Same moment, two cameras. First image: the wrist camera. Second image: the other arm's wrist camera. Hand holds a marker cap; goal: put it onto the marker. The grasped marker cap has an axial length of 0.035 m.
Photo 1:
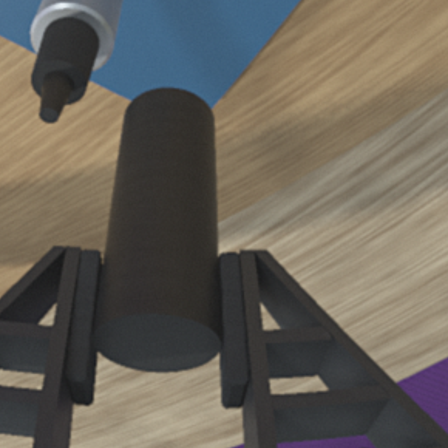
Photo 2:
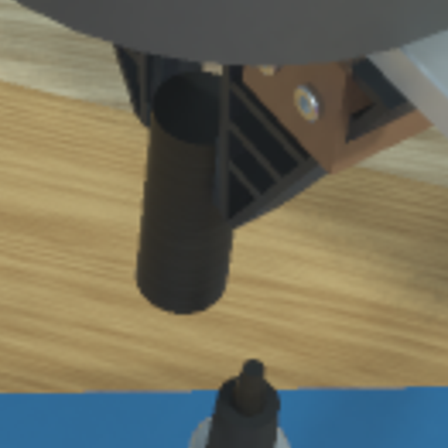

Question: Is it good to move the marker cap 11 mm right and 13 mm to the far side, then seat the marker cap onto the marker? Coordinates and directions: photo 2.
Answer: Not yet. That move goes the wrong way. Shift the marker cap 11 mm right and 13 mm to the near side. Then push it straight on.
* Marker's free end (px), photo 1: (48, 116)
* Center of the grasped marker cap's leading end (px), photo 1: (169, 122)
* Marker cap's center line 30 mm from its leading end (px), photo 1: (158, 307)
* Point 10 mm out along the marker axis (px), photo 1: (34, 165)
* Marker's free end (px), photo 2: (253, 367)
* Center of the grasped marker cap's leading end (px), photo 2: (181, 278)
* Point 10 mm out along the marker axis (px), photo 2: (261, 321)
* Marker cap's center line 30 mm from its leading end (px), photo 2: (198, 131)
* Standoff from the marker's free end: 0 mm
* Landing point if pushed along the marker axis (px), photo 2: (181, 280)
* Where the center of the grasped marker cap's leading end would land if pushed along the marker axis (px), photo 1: (169, 119)
